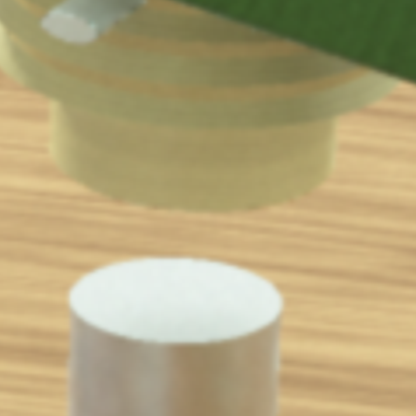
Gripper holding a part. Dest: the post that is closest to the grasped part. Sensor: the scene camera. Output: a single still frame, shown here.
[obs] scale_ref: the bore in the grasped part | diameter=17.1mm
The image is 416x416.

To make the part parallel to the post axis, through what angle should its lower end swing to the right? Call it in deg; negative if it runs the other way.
1.3
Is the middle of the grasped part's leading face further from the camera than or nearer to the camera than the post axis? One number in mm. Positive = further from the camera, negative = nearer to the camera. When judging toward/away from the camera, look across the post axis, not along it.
2.1
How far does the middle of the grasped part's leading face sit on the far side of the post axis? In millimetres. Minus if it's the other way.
2.1
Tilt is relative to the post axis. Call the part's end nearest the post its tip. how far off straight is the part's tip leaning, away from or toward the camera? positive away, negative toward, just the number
+1.6°
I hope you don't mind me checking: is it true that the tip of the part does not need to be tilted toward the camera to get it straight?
No
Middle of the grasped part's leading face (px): (192, 156)
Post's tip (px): (175, 299)
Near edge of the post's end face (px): (174, 342)
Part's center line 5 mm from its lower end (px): (195, 93)
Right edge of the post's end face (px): (281, 303)
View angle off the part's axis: 66.8 degrees
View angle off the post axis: 66.6 degrees
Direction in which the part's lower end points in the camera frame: [-0.06, 0.88, 0.48]
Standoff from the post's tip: 10.7 mm
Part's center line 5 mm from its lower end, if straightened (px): (194, 92)
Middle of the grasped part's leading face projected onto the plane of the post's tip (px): (188, 288)
